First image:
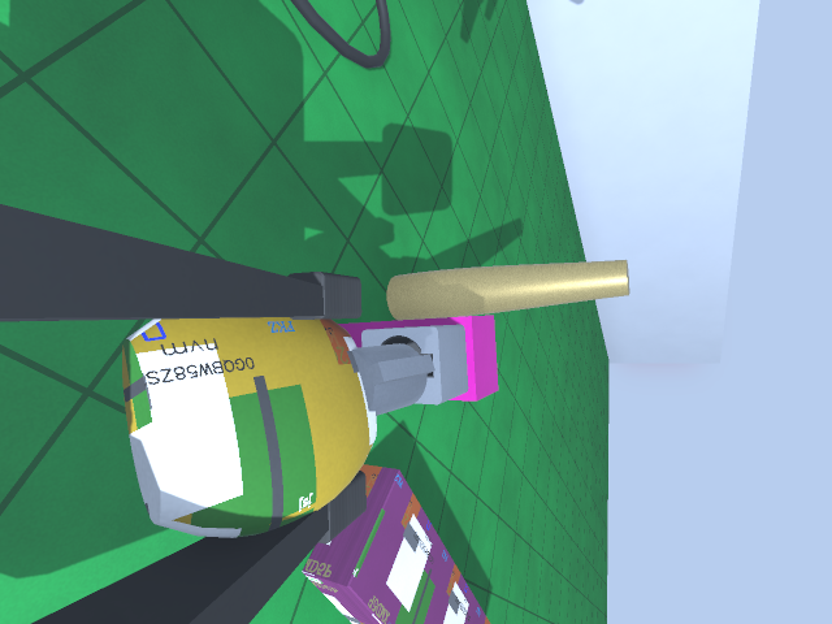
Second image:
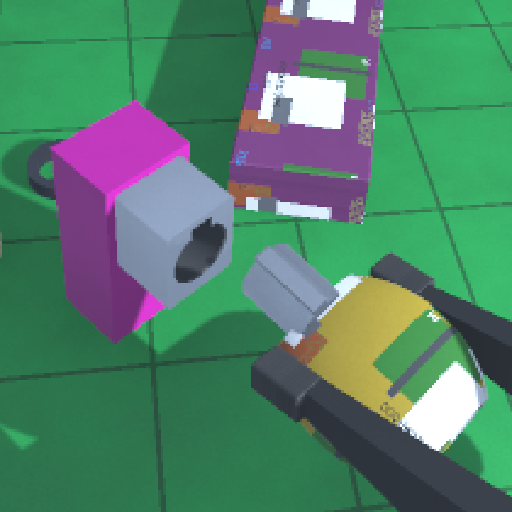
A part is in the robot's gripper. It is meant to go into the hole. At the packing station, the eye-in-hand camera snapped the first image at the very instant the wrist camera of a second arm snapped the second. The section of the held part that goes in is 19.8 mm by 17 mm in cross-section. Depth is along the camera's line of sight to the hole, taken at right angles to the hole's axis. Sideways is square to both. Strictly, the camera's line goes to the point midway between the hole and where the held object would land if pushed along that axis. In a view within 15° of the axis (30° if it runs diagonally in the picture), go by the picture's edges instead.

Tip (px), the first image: (402, 374)
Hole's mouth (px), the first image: (399, 365)
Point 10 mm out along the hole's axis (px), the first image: (383, 369)
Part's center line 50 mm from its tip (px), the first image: (231, 409)
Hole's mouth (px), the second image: (200, 253)
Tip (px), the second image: (264, 267)
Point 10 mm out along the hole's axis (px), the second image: (225, 273)
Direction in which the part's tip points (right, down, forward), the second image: [-0.72, -0.58, 0.39]
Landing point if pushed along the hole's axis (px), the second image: (200, 216)
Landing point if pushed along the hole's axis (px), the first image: (442, 364)
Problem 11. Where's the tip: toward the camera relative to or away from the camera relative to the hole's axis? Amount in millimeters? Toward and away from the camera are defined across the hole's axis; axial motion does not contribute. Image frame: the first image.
Toward, 16.0 mm
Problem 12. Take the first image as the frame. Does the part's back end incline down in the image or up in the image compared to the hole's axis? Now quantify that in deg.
Up, 2°
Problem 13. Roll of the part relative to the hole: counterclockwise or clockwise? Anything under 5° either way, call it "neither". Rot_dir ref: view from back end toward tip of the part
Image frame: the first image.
Counterclockwise
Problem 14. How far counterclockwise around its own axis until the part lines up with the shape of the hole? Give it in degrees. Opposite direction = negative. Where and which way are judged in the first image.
-18
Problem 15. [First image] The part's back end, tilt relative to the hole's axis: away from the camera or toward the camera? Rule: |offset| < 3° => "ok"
Away
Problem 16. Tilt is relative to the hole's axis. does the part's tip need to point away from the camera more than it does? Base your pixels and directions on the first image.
yes
